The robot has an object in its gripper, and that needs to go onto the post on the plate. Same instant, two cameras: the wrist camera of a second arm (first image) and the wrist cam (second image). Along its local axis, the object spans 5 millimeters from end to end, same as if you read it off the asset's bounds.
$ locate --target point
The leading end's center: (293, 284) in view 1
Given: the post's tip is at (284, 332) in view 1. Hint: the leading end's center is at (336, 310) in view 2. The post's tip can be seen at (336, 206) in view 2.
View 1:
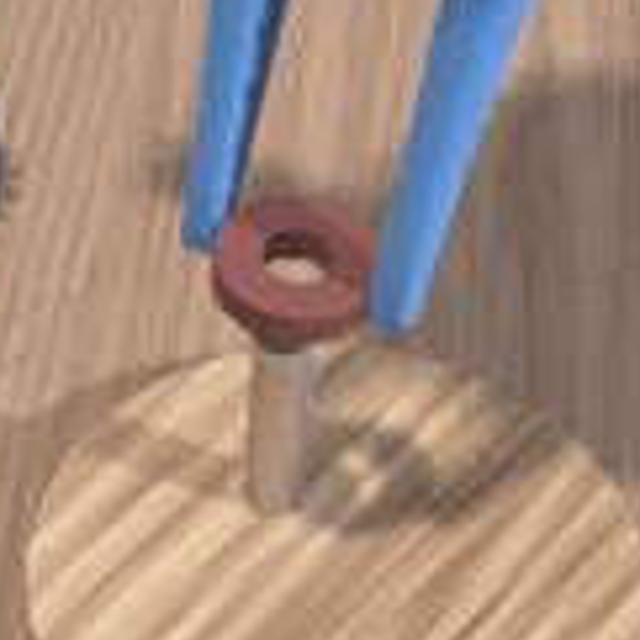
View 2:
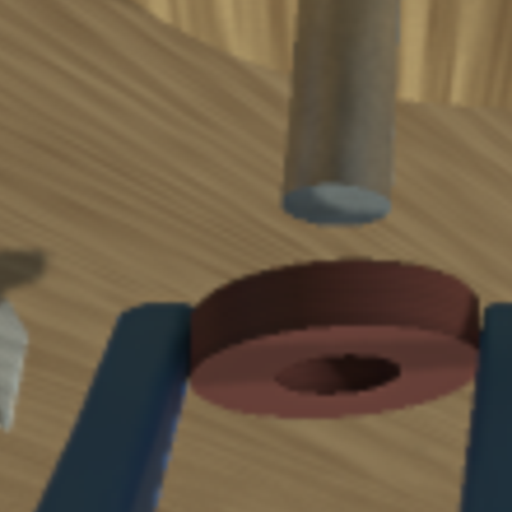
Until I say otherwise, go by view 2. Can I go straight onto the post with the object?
No. Tilt the object's rear end 4.9° left, pivoting on its leading end. Shift the object 0.5 mm left. Then slide it straight on.
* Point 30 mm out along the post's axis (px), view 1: (297, 140)
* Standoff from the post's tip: 8.1 mm
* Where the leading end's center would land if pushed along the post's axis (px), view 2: (343, 204)
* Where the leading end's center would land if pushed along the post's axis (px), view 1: (289, 332)
